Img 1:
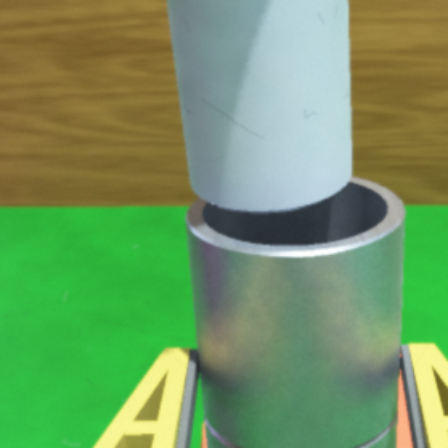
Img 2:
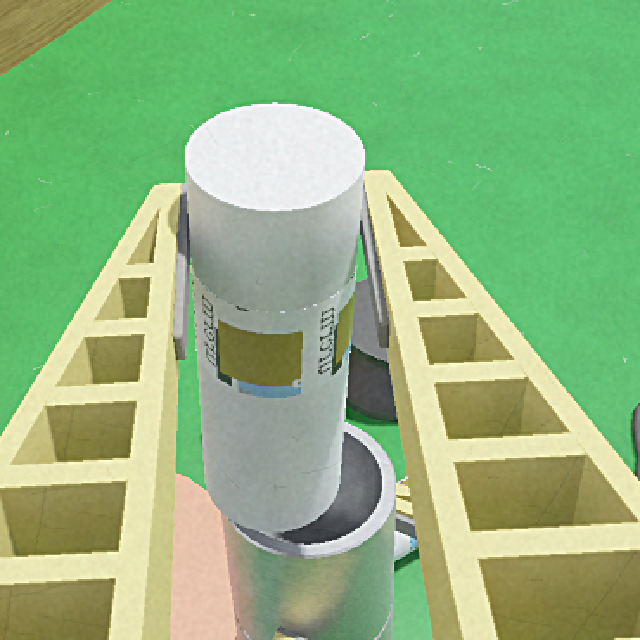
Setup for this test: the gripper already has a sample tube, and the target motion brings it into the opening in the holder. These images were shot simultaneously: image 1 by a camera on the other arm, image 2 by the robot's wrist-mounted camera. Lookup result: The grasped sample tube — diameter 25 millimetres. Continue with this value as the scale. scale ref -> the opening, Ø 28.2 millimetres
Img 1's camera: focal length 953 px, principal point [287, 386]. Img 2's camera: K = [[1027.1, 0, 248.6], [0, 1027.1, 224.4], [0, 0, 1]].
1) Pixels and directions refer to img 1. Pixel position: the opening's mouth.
[294, 208]
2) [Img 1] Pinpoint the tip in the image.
[271, 180]
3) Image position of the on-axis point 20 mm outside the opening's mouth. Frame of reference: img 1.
[290, 73]
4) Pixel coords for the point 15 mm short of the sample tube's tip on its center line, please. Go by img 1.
[264, 84]
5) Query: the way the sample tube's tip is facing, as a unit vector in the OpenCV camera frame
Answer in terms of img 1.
[0.06, 0.80, 0.59]
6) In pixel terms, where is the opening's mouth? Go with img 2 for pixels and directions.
[306, 480]
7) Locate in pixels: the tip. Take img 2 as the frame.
[272, 476]
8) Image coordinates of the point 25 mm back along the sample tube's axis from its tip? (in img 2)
[272, 387]
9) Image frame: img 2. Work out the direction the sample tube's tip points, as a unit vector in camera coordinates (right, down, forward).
[0.01, 0.76, 0.65]
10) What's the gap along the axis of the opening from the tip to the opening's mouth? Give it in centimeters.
0.26 cm
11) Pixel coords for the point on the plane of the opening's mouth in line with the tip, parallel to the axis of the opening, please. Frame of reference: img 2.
[272, 485]
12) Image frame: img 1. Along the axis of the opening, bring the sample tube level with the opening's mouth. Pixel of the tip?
[272, 196]
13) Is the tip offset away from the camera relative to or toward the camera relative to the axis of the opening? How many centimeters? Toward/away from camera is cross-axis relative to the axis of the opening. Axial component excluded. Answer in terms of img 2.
toward, 0.06 cm
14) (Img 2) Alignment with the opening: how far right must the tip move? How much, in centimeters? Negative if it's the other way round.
+0.63
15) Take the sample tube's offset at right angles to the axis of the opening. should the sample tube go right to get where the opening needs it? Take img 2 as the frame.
yes
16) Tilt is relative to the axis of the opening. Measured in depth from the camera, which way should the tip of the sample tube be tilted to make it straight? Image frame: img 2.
Toward the camera
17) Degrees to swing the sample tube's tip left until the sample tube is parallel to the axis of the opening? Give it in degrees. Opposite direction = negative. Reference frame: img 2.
-3
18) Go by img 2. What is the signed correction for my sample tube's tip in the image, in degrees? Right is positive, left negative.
3°
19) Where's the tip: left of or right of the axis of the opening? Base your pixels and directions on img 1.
left
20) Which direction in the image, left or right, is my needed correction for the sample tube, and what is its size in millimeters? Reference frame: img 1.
Right, 3.4 mm
